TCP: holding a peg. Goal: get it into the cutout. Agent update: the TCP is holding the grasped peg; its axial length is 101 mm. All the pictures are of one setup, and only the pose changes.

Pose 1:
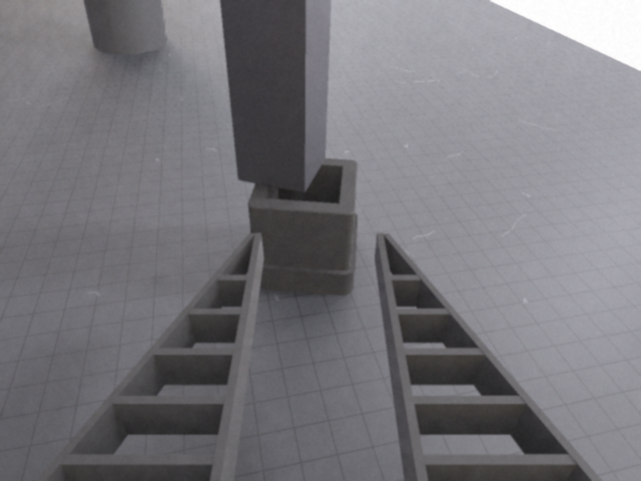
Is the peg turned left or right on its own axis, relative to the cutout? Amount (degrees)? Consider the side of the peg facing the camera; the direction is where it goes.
12° left
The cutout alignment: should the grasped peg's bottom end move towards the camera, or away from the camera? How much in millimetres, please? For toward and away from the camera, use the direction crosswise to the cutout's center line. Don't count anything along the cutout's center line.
5.1 mm towards
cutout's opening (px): [306, 181]
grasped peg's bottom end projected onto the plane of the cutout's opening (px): [283, 174]
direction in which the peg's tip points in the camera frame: [-0.02, 0.77, 0.63]
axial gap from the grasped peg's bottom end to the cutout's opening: 1.6 mm

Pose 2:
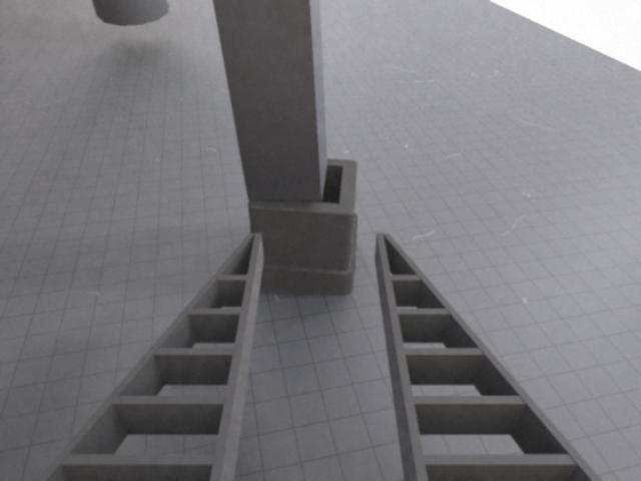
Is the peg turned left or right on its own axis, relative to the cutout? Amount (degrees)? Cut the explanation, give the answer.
0°
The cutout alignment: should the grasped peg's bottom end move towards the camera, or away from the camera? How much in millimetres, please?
2.7 mm away
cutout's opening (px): [306, 181]
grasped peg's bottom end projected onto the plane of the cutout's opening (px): [290, 185]
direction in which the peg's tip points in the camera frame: [0.05, 0.78, 0.63]
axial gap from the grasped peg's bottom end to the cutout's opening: 1.1 mm

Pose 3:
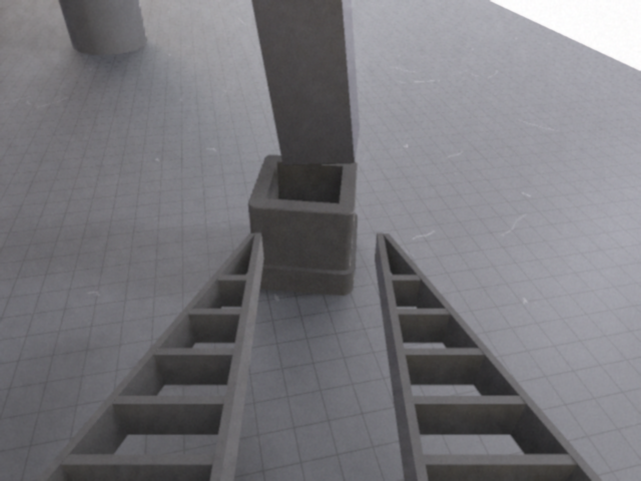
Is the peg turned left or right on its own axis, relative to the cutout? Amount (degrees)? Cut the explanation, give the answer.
3° left
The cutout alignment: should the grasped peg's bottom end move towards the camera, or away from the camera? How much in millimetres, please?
7.2 mm towards
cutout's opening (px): [306, 181]
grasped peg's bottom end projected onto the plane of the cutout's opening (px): [322, 171]
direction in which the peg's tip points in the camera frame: [0.12, 0.77, 0.63]
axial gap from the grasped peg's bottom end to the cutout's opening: 9.9 mm

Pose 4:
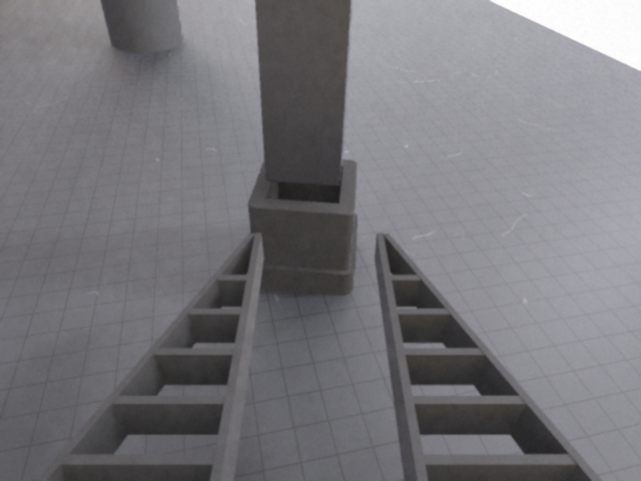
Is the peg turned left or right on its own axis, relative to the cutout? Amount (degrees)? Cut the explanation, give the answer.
0°
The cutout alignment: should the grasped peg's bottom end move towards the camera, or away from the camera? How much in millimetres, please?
0.0 mm
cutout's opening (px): [306, 181]
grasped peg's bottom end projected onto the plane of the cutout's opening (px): [306, 181]
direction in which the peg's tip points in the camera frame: [-0.02, 0.77, 0.63]
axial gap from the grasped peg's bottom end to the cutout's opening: 6.3 mm

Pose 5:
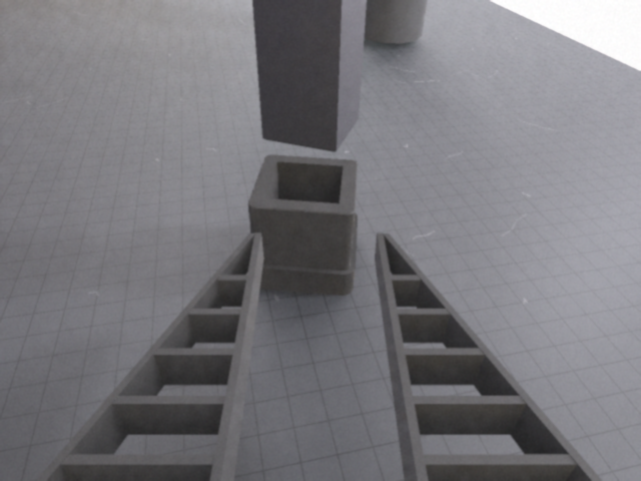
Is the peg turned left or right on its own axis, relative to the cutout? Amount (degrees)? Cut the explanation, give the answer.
14° left
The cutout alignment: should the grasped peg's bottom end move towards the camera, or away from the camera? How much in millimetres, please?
0.9 mm away
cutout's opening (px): [306, 181]
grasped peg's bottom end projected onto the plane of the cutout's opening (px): [311, 182]
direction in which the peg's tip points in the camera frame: [-0.01, 0.78, 0.63]
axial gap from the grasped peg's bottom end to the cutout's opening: 20.6 mm

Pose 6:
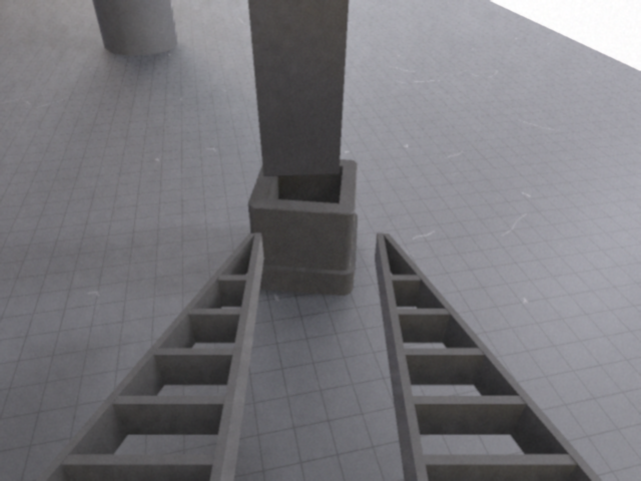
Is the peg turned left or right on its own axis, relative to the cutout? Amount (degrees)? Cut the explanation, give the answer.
9° right
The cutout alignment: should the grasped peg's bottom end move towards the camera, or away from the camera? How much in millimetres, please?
0.1 mm towards
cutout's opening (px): [306, 181]
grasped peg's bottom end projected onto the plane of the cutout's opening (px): [300, 181]
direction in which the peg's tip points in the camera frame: [-0.01, 0.70, 0.71]
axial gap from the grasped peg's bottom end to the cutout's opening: 10.8 mm

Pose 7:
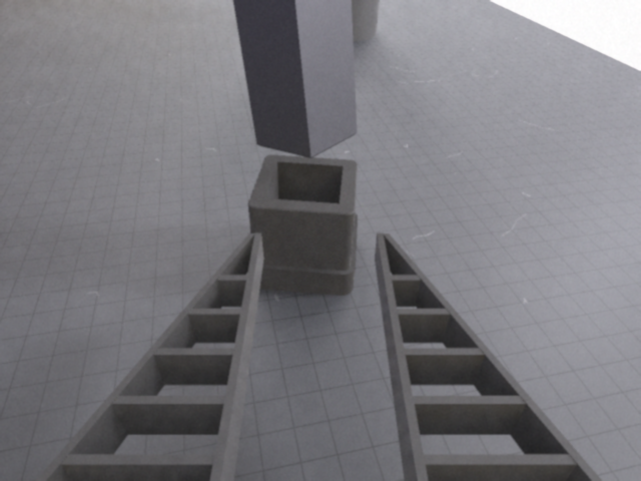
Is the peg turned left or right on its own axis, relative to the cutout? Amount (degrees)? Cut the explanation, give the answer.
34° left
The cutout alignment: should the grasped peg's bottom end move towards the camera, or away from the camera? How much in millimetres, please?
3.4 mm towards
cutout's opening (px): [306, 181]
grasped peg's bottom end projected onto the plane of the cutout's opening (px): [307, 176]
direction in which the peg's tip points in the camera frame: [0.09, 0.84, 0.53]
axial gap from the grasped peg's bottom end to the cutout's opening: 14.5 mm
